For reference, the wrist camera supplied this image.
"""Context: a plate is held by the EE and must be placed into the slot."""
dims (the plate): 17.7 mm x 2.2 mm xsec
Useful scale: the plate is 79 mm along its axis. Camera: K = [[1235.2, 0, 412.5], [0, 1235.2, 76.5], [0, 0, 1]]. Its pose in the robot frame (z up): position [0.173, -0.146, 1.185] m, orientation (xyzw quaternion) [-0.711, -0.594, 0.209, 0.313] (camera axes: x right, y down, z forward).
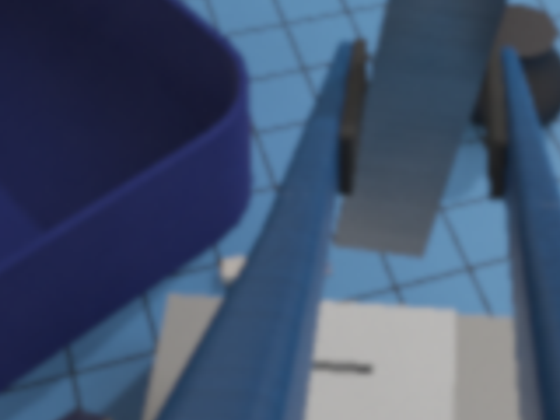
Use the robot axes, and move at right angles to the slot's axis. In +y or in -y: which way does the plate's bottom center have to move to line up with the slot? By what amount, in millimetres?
-y, 8.1 mm

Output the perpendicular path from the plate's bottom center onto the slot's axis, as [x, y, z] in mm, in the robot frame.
[0.1, -8.1, 0.0]

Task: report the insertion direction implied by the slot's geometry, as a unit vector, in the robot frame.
[0.00, 0.00, -1.00]

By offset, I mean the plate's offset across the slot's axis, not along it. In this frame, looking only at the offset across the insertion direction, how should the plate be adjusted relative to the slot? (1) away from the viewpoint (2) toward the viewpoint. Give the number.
2

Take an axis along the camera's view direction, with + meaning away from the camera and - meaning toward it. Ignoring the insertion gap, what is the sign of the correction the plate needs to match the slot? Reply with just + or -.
-

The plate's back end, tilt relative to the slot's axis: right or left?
Right

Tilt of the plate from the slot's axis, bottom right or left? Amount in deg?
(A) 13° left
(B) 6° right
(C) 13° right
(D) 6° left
D

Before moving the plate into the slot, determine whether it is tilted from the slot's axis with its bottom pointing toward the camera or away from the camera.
Away

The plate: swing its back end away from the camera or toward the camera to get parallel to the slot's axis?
Away

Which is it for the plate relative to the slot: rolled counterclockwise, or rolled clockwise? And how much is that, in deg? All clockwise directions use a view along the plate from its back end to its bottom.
0°

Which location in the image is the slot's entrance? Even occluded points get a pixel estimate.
(331, 366)

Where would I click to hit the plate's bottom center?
(378, 248)

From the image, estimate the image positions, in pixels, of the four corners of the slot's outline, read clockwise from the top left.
(289, 358), (373, 364), (372, 374), (288, 369)

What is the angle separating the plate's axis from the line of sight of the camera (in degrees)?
34°

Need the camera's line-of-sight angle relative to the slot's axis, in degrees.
31°

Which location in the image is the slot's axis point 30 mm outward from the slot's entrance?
(335, 286)

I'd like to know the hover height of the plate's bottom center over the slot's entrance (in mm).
40.9 mm

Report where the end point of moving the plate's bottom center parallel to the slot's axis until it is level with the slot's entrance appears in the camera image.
(367, 360)
